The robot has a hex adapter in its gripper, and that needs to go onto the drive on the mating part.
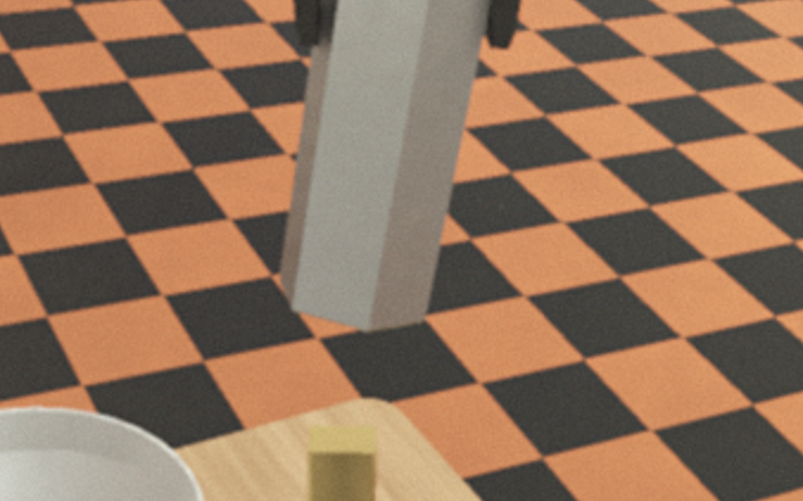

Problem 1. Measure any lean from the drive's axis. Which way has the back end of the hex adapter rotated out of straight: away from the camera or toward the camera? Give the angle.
Toward the camera, 2.7°

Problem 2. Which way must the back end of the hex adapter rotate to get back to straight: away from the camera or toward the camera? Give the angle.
Away from the camera, 2.7°

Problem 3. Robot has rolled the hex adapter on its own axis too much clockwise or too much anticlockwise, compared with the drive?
anticlockwise

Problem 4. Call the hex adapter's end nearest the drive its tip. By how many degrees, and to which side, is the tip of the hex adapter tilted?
8.3° to the left

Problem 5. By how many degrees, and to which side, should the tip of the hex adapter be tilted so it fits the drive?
8.3° to the right

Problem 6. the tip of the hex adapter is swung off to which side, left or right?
left

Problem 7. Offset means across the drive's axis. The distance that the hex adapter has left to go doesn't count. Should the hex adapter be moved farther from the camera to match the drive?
No
